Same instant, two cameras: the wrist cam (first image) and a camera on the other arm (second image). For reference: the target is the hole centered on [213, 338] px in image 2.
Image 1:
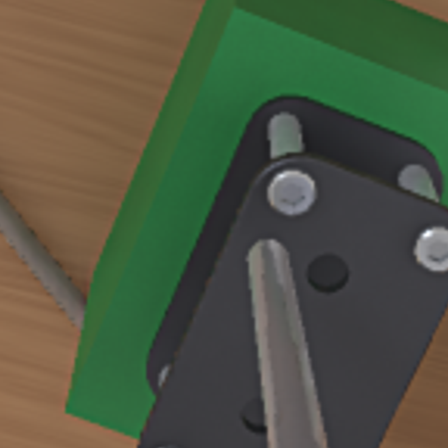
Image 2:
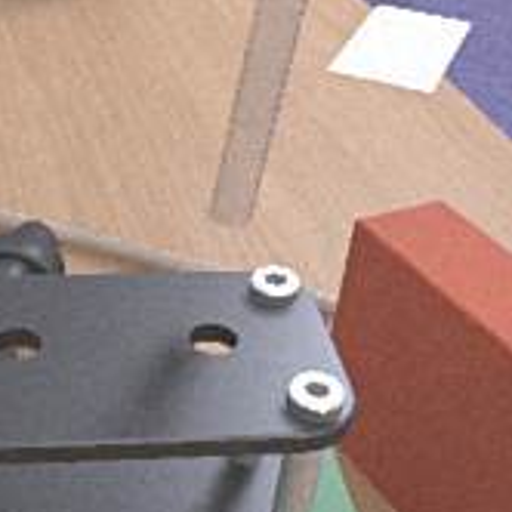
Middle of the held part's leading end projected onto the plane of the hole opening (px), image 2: (220, 288)
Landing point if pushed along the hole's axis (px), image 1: (266, 230)
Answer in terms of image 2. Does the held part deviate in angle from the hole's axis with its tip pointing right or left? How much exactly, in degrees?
Left, 6°
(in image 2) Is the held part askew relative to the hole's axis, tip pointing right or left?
Left
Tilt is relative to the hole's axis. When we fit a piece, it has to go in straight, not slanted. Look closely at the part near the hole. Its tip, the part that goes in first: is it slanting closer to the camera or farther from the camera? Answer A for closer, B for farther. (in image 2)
A
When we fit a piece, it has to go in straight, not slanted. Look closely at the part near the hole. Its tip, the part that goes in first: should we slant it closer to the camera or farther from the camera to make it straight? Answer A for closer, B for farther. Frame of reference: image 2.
B
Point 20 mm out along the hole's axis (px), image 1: (337, 330)
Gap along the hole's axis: 11.1 mm
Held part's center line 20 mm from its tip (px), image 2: (266, 65)
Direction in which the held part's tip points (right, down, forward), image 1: [0.00, -0.20, 0.98]
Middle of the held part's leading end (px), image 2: (229, 216)
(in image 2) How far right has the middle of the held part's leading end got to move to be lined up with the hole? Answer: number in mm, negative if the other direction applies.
-0.1
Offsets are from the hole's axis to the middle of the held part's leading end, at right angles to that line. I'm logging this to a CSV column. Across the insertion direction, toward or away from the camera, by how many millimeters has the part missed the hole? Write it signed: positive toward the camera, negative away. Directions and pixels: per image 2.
-11.3
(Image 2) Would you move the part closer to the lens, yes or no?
Yes
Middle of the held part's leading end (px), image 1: (268, 259)
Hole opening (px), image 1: (327, 273)
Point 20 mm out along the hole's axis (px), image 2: (231, 199)
